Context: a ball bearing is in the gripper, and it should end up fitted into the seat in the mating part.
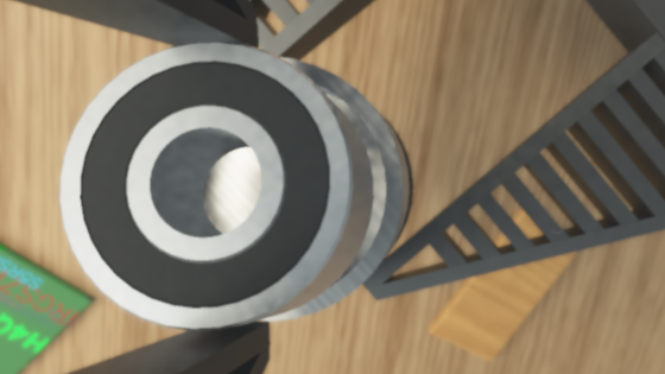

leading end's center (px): [250, 193]
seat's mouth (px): [269, 189]
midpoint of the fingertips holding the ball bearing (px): [235, 187]
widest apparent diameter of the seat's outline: 235 px
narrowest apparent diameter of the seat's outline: 228 px
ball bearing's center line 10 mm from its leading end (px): [212, 183]
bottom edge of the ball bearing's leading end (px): [252, 319]
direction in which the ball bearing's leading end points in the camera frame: [-0.01, 0.11, 0.99]
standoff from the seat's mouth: 0.0081 m
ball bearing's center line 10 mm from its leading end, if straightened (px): [218, 196]

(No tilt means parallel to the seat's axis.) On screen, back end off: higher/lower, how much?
Higher, 7°

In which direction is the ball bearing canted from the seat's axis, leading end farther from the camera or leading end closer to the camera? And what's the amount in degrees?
3° closer

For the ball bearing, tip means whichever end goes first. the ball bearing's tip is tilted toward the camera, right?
yes
